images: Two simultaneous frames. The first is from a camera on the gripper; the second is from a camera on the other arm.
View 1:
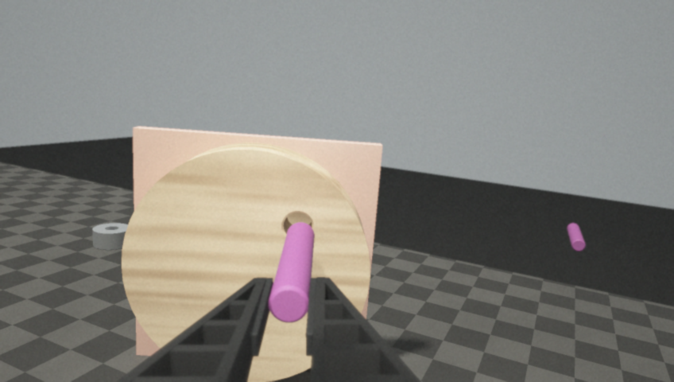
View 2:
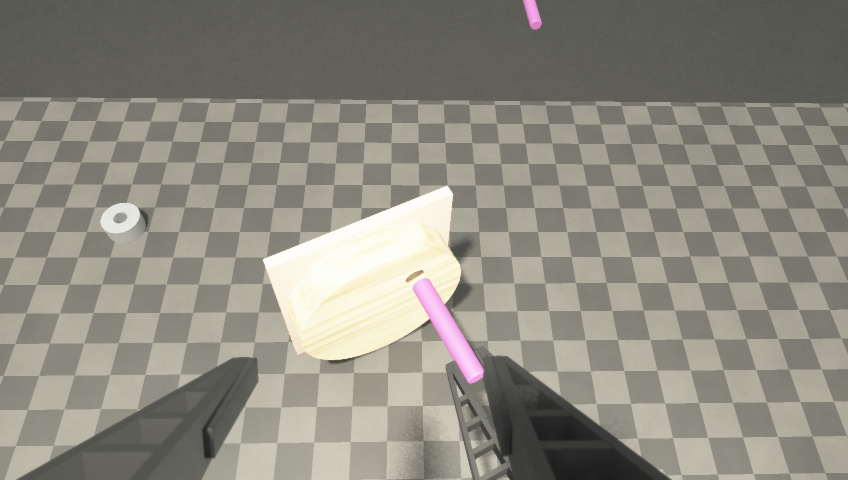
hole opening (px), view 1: (297, 226)
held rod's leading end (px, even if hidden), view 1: (300, 235)
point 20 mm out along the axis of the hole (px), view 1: (294, 243)
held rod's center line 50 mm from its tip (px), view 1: (291, 291)
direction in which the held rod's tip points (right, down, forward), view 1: [-0.02, -0.22, 0.98]
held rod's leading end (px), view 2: (420, 283)
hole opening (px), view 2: (415, 277)
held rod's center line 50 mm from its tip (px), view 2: (467, 362)
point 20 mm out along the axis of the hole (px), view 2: (433, 308)
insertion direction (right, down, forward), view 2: [-0.47, -0.75, 0.47]
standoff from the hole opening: 3 mm
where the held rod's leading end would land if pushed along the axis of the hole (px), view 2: (417, 278)
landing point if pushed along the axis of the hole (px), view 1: (301, 232)
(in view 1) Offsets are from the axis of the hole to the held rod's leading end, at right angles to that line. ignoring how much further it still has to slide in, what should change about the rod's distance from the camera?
make it closer
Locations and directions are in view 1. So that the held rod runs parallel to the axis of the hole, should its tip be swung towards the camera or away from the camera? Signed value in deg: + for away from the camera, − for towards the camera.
0
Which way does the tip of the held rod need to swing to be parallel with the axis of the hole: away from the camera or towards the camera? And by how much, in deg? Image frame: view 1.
0°
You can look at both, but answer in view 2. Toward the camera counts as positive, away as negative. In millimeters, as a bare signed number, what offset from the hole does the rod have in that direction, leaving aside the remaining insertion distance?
-3
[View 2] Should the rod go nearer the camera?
Yes
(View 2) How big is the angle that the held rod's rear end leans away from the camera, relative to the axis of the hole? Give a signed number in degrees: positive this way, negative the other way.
0
